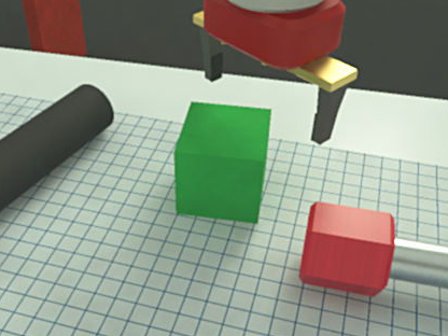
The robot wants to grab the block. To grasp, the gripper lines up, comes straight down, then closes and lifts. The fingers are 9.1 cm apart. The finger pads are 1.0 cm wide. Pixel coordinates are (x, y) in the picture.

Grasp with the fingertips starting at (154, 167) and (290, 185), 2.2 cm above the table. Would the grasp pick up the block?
Yes.
